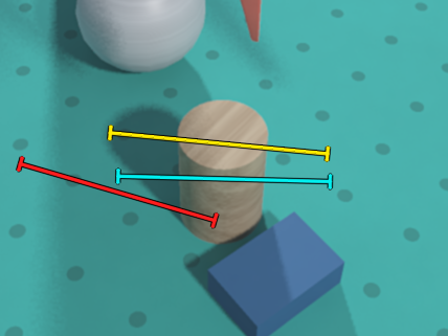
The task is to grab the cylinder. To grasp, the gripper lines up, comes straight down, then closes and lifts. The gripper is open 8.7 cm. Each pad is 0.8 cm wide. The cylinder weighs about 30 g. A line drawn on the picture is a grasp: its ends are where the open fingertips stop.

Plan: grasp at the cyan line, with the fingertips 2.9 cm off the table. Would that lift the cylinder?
Yes
